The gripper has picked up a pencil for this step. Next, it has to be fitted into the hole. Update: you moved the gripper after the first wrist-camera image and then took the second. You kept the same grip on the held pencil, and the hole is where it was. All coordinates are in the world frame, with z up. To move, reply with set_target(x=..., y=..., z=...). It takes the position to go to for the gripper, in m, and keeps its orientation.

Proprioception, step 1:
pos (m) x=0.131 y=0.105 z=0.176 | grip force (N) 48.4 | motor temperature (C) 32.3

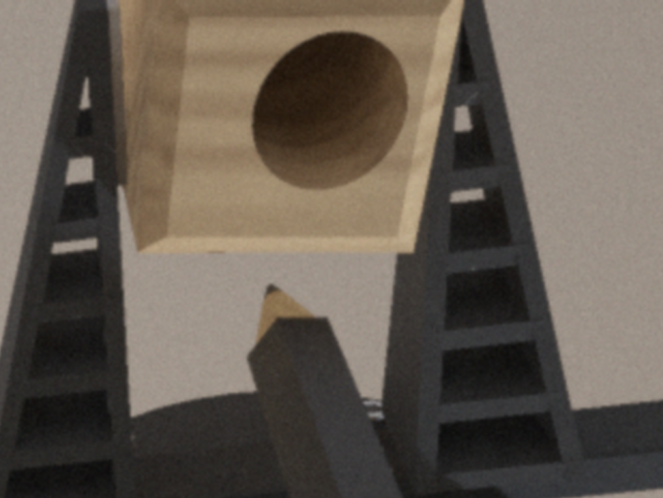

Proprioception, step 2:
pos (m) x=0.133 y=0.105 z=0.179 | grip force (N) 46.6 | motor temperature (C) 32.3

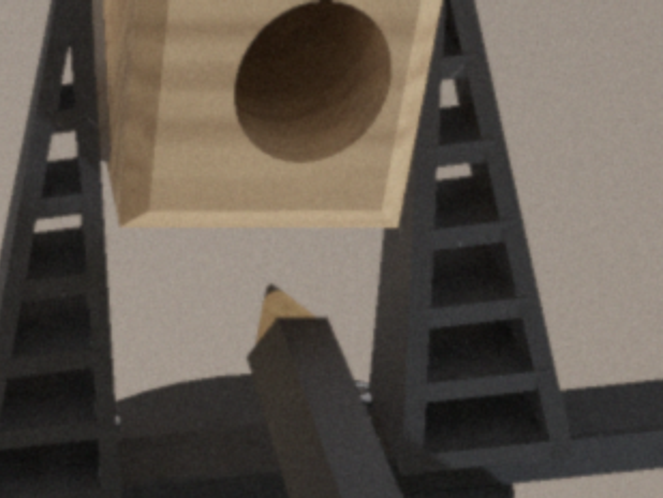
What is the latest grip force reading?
46.6 N
